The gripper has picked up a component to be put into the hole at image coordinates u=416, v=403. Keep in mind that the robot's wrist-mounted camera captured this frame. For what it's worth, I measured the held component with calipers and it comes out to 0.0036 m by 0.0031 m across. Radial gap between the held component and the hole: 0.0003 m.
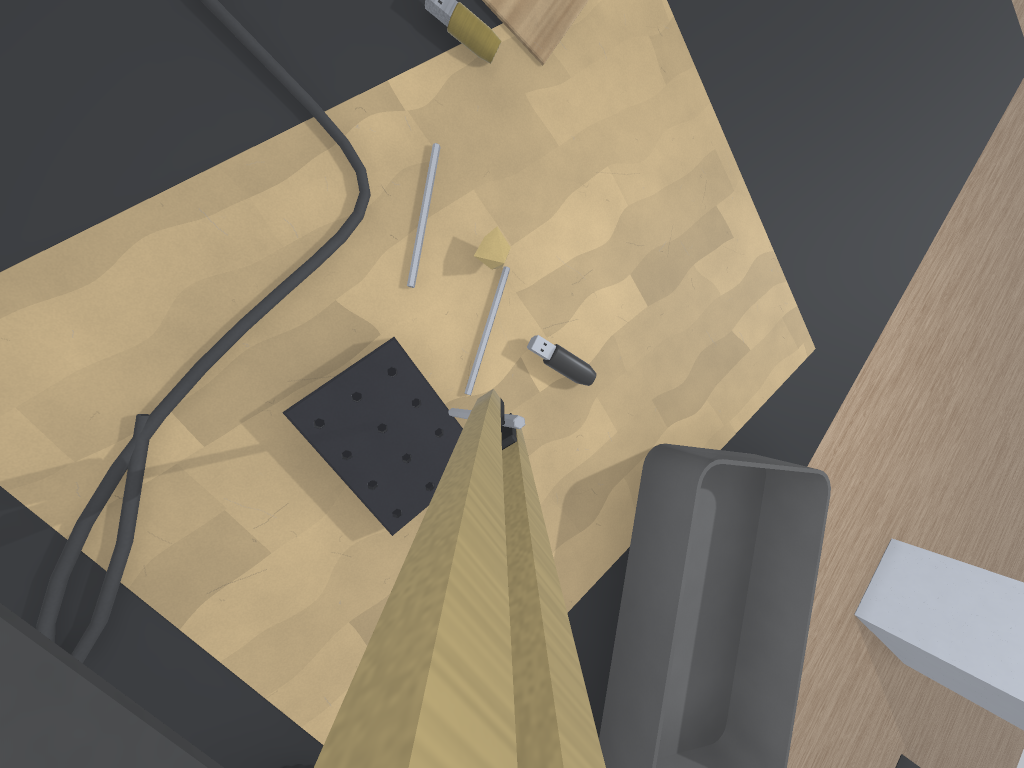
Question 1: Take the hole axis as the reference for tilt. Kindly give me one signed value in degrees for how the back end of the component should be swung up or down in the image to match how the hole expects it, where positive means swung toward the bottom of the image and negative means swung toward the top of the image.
+5°

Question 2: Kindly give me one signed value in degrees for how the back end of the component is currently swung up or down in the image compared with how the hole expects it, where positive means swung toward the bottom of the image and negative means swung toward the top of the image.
-5°

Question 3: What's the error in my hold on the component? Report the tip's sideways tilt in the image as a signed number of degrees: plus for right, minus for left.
-2°

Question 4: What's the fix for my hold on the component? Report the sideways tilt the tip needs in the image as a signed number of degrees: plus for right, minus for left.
2°

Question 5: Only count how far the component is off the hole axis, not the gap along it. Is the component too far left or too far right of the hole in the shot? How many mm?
Right, 11.8 mm

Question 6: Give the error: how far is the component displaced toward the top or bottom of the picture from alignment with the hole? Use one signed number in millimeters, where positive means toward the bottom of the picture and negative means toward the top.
+2.2 mm

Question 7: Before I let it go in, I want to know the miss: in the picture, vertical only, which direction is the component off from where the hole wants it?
Down

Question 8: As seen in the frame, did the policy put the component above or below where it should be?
Below
